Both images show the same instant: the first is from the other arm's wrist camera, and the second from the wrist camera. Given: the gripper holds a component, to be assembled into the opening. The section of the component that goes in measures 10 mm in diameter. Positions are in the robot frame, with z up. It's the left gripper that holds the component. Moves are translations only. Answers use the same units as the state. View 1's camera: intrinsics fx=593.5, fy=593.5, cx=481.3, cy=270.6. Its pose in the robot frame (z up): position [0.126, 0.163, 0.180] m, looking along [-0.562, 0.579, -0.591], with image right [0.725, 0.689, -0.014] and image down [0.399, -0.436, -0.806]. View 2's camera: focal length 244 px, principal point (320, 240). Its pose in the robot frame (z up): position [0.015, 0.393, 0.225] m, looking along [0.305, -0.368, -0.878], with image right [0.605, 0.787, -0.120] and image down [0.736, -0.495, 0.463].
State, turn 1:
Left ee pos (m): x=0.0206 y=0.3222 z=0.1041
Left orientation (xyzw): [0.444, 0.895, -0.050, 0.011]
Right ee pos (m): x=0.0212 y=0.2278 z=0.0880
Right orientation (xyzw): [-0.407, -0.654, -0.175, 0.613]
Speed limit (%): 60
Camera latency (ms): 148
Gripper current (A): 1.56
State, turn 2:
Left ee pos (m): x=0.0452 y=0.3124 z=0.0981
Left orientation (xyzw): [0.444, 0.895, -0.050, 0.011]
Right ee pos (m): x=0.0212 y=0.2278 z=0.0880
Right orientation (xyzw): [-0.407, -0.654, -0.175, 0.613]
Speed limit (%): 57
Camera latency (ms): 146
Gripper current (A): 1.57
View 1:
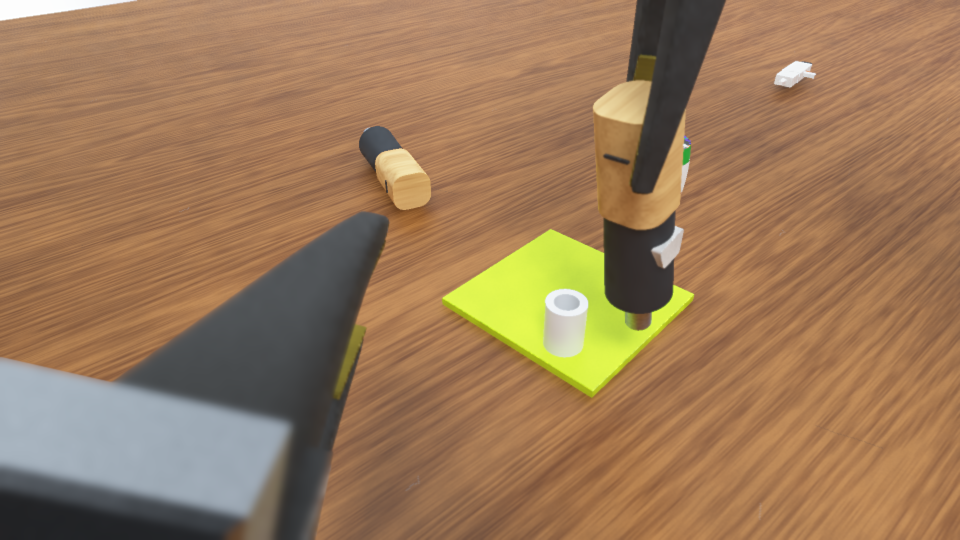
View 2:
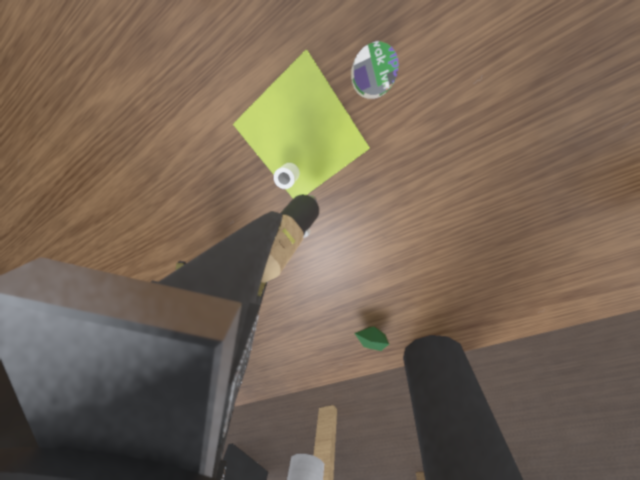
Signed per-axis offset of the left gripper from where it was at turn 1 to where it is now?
x=0.0246 y=-0.0098 z=-0.0060

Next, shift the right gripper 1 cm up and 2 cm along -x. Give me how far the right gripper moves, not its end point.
x=-0.0200 y=0.0000 z=0.0100

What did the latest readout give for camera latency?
146 ms
